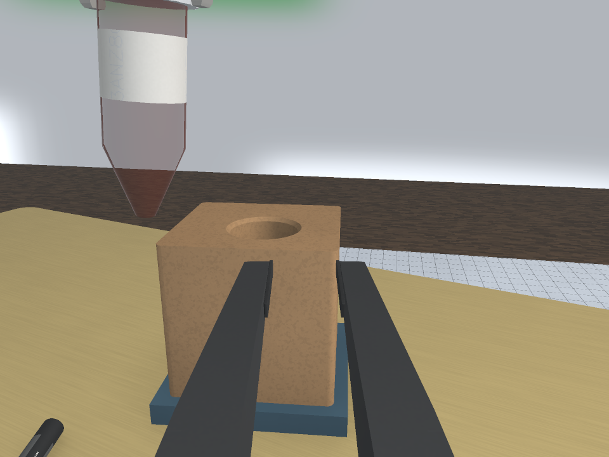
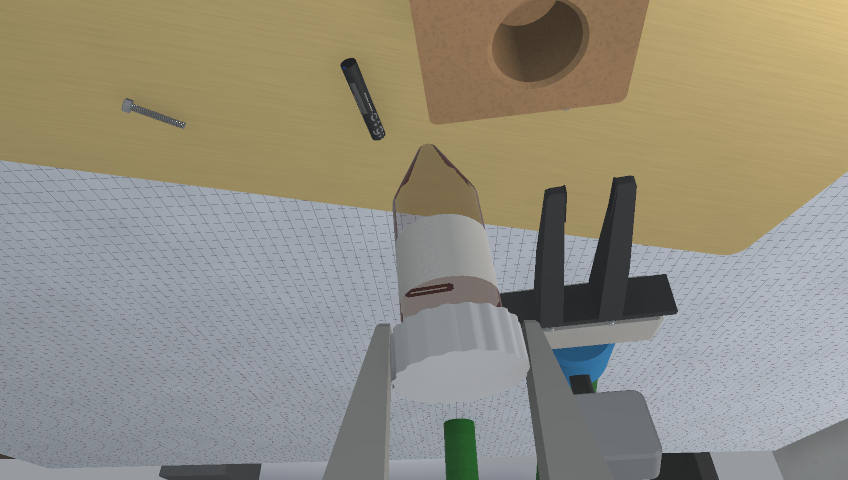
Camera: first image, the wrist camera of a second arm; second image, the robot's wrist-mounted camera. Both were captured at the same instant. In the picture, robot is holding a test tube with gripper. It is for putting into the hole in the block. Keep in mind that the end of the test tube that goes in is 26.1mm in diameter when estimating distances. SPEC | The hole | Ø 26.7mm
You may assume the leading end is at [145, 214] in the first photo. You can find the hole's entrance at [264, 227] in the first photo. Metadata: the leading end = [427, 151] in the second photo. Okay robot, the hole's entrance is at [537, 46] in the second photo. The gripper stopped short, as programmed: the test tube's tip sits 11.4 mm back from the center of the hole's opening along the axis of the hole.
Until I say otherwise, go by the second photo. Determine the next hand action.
Tilt the test tube's tail end 5° to the left, pivoting on its leading end. Shift the test tube 38 mm to the right and 24 mm toward the viewer. Then guide it straight in.
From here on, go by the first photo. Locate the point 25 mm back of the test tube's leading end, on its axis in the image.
[144, 142]
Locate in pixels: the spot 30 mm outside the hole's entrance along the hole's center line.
[262, 151]
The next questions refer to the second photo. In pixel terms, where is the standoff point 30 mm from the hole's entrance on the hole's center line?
[555, 112]
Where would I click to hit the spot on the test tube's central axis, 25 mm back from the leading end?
[435, 207]
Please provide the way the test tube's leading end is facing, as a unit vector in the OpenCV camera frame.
[-0.09, -0.79, 0.60]
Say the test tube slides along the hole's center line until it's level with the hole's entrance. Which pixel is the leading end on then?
[427, 128]
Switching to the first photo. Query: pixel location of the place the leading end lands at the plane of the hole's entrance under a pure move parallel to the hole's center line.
[148, 246]
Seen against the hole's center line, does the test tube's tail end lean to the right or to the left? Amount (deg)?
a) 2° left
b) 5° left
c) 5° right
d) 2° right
c
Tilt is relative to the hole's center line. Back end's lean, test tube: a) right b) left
a
